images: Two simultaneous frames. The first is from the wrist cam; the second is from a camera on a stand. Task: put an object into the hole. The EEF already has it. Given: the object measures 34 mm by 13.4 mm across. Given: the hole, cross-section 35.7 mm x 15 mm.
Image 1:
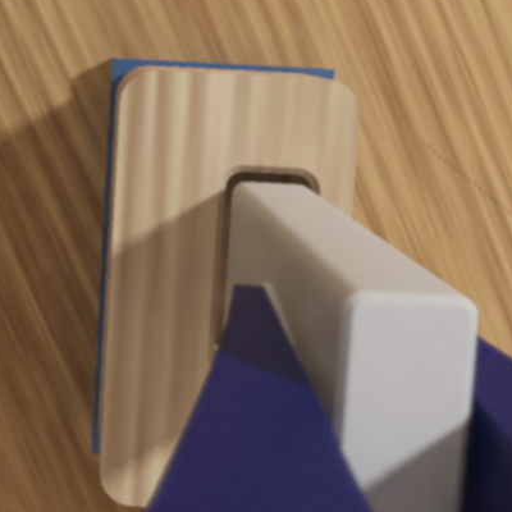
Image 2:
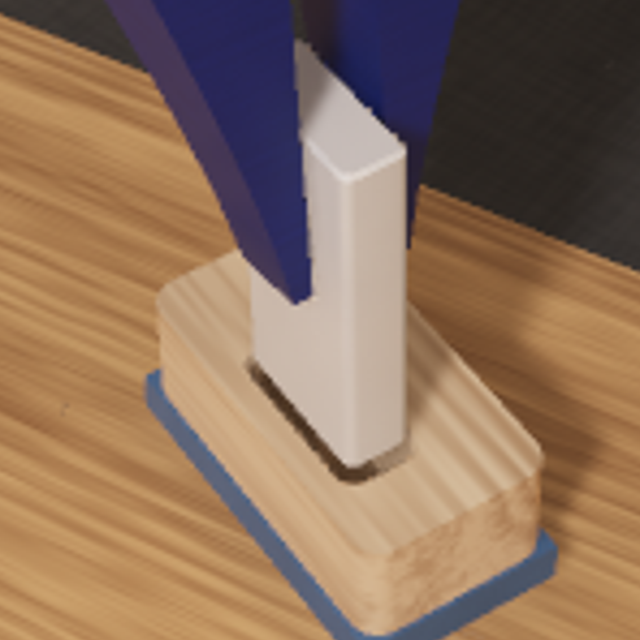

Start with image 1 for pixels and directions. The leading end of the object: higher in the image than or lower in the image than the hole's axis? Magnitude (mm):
Lower, 0.5 mm
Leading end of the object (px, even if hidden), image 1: x=264, y=280
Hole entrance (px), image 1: x=263, y=275
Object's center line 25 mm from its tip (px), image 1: x=293, y=319
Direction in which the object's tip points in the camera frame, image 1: [0.00, -0.10, 0.99]
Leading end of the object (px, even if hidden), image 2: x=328, y=398
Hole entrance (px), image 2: x=330, y=404
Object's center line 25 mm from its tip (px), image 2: x=326, y=310
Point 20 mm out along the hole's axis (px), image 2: x=329, y=334
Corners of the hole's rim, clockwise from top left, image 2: x=245, y=361, x=311, y=327, x=417, y=449, x=349, y=485
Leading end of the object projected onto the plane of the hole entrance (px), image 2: x=328, y=402
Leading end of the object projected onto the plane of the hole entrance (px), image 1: x=263, y=278
